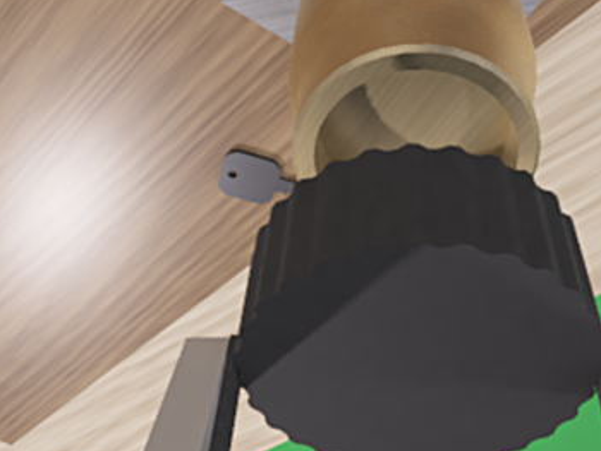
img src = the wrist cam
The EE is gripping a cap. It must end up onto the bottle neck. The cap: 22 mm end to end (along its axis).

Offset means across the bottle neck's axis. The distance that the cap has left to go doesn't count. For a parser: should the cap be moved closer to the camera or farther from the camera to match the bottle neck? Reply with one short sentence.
It should be moved closer to the camera.
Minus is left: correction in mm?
1.1 mm
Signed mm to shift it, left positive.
-1.1 mm
